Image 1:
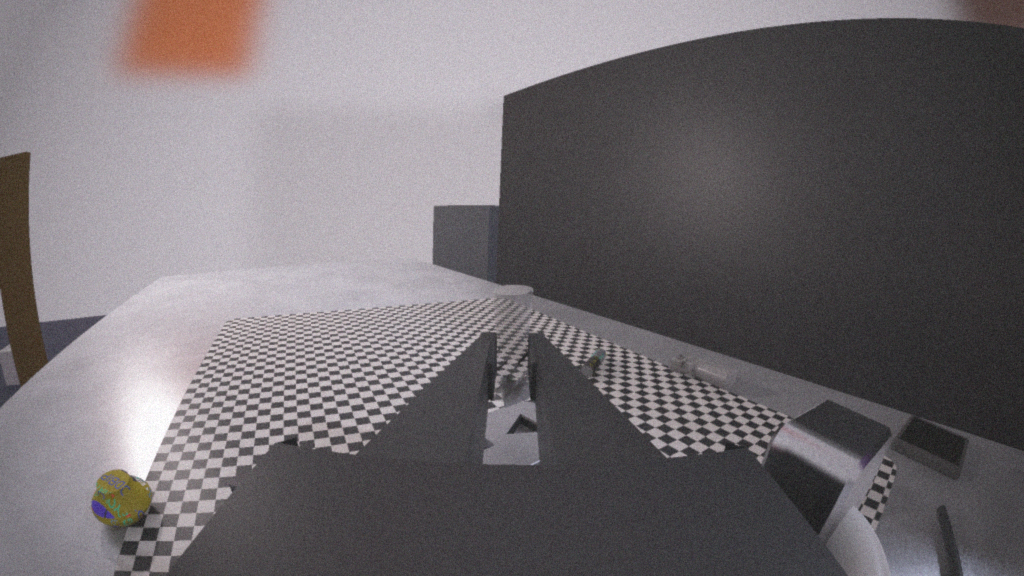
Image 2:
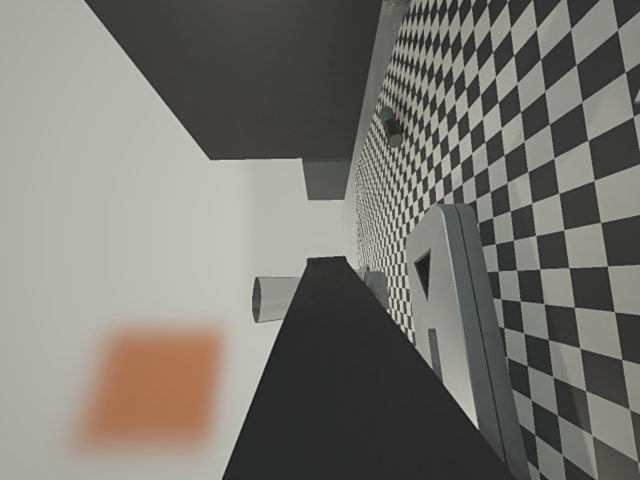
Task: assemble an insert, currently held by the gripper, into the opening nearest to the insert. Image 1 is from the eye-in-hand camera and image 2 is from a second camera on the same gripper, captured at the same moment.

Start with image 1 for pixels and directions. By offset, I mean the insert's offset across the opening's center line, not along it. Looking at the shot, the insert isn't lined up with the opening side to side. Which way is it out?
Left
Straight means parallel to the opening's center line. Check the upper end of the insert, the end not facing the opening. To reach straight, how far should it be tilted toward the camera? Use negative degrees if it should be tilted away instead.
-2.2°
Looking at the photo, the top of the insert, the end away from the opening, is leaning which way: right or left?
left
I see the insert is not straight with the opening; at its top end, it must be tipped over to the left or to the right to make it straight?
It must be tipped to the right.
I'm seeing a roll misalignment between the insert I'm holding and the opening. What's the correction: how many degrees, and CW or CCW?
26.2° CW
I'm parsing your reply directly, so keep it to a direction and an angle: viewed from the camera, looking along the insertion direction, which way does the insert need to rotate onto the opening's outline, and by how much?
clockwise 26.2°
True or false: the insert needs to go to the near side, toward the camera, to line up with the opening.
False
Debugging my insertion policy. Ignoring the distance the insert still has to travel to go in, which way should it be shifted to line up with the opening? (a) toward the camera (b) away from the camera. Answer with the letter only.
b
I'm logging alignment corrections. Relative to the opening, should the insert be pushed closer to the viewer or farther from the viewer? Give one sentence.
It should be pushed farther from the viewer.
